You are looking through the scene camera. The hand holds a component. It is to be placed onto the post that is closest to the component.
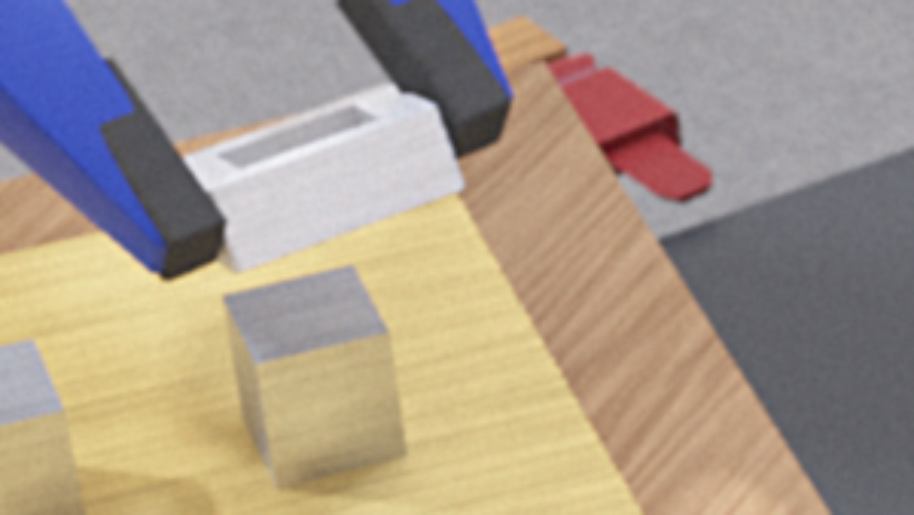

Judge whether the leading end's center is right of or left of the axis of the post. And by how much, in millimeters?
4.7 mm right
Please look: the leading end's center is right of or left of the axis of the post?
right
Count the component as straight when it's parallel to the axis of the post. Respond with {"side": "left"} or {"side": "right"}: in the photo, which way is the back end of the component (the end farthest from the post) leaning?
{"side": "left"}
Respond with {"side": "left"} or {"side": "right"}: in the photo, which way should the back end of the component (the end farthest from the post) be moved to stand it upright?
{"side": "right"}
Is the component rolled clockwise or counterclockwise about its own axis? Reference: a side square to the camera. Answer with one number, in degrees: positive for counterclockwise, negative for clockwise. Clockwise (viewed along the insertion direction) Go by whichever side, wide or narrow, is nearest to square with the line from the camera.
8
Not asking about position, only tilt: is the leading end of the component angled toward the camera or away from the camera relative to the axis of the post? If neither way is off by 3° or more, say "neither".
toward
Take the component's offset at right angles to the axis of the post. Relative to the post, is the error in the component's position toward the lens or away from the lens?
Toward the lens
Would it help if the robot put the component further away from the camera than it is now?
Yes
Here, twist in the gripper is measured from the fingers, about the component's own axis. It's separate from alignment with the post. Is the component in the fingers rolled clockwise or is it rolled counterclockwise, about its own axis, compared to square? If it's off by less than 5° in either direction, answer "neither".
clockwise
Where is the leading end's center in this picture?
(328, 217)
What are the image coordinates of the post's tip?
(305, 313)
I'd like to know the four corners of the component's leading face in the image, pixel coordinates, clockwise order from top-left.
(192, 245), (416, 162), (468, 189), (234, 276)
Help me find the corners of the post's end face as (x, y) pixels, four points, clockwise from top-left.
(221, 294), (353, 264), (389, 332), (255, 364)
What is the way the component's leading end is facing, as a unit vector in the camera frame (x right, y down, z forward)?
[0.28, 0.90, 0.32]
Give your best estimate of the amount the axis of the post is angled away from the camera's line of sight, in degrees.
57
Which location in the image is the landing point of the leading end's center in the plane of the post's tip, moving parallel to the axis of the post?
(344, 322)
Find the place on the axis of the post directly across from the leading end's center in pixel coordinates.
(288, 209)
